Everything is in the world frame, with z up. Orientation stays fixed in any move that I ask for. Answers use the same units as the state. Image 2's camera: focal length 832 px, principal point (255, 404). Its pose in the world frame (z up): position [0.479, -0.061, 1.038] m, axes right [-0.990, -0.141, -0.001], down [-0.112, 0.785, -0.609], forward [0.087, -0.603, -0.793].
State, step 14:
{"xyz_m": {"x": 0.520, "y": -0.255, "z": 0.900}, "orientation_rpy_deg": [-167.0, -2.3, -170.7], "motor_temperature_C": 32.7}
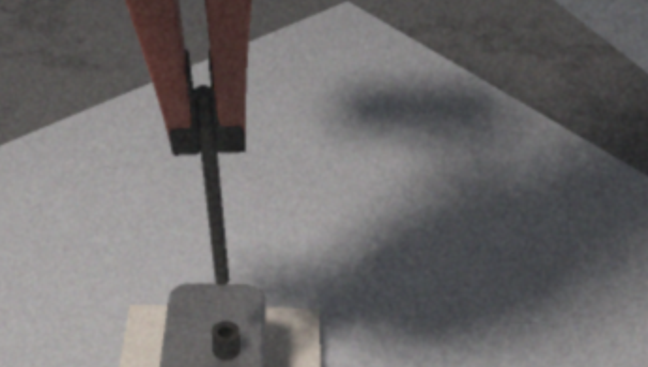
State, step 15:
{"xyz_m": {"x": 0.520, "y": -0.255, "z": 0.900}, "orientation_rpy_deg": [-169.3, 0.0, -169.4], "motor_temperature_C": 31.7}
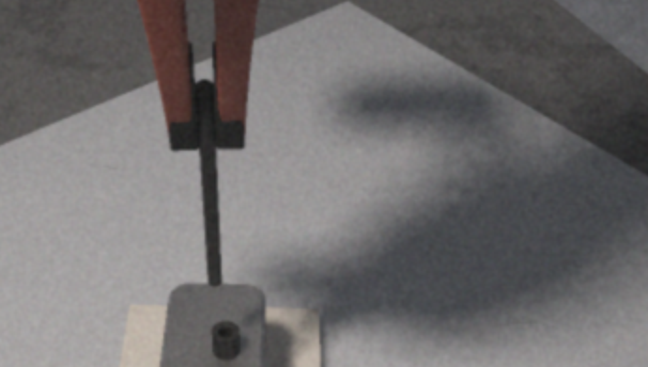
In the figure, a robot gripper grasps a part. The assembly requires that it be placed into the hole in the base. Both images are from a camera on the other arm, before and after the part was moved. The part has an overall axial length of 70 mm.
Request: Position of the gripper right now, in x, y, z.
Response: {"x": 0.520, "y": -0.255, "z": 0.900}
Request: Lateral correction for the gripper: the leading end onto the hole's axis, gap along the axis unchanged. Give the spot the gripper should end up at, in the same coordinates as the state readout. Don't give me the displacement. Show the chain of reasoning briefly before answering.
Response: Now at {"x": 0.520, "y": -0.255, "z": 0.900}
Move by {"x": -0.003, "y": 0.001, "z": 0.000}
x: 0.520 - 0.003 = 0.517
y: -0.255 + 0.001 = -0.254
z: 0.900 + 0.000 = 0.900
=> {"x": 0.517, "y": -0.254, "z": 0.900}
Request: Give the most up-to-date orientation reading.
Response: [-169.3, 0.0, -169.4]
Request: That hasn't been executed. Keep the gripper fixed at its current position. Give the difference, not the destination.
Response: {"x": 0.000, "y": 0.000, "z": 0.000}
